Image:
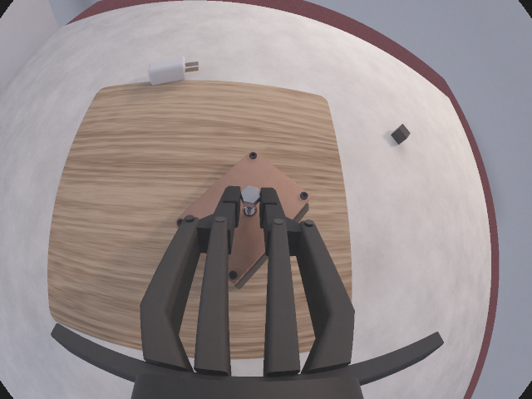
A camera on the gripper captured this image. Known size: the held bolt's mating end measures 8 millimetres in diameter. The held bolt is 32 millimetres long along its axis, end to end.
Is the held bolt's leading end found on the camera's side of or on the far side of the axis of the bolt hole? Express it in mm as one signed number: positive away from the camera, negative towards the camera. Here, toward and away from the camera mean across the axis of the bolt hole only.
-0.8
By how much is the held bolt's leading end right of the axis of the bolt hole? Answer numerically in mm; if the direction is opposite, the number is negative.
0.1
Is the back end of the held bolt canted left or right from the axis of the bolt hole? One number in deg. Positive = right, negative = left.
0
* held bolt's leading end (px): (249, 210)
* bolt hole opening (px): (249, 210)
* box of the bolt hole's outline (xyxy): [243, 204, 255, 215]
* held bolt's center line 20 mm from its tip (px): (250, 201)
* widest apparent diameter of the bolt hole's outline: 12 px
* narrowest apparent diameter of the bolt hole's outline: 11 px
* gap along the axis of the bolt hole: 1.1 mm
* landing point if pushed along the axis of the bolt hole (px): (249, 211)
